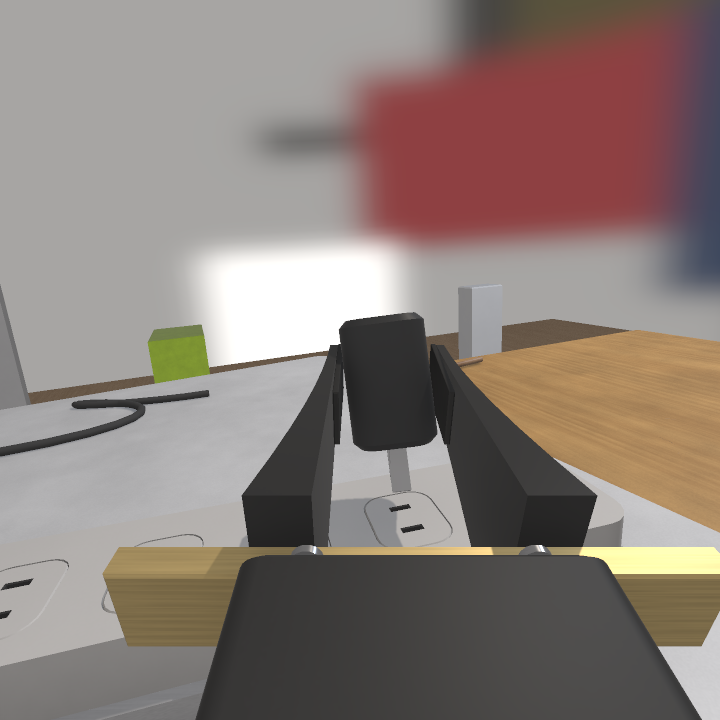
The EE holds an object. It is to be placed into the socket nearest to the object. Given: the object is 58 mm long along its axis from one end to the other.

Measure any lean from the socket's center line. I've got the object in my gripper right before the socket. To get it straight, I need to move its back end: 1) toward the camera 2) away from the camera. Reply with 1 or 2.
1
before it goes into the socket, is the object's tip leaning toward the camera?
yes
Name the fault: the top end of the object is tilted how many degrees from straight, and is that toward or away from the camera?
11 degrees away from the camera
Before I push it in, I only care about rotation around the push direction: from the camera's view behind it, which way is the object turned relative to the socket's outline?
Clockwise
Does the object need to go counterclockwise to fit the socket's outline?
Yes
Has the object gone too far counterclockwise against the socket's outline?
No
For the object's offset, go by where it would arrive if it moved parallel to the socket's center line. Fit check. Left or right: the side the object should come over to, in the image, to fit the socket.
Right
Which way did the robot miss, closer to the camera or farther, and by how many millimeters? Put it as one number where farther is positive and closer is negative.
+1.7 mm
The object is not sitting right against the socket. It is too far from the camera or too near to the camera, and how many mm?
Too far from the camera, by 1.7 mm.
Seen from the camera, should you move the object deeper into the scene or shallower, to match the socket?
Shallower
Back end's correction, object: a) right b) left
a
